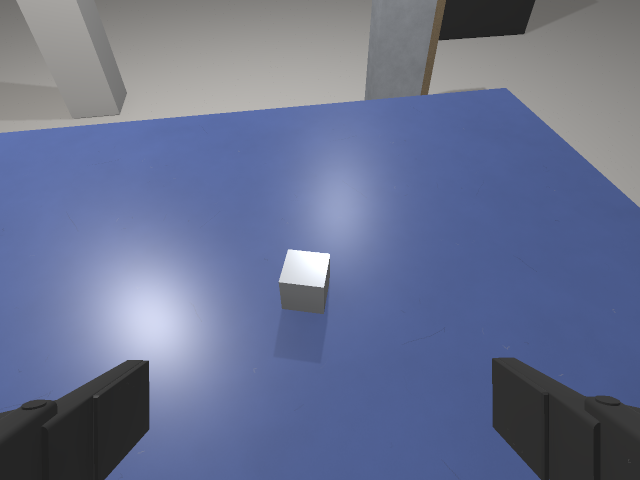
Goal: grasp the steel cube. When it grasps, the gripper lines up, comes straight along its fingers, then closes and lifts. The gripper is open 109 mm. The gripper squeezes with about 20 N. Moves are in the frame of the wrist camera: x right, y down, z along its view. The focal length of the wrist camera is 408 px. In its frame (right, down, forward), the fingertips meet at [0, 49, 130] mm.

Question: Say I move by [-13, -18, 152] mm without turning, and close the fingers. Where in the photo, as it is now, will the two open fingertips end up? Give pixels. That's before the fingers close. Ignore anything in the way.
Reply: [222, 284] and [380, 283]

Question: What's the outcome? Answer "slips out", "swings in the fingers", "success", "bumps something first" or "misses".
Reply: slips out

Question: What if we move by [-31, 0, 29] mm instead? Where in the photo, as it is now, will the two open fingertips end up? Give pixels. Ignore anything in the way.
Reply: [102, 366] and [382, 364]

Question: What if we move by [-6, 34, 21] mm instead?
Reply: [157, 464] and [451, 462]
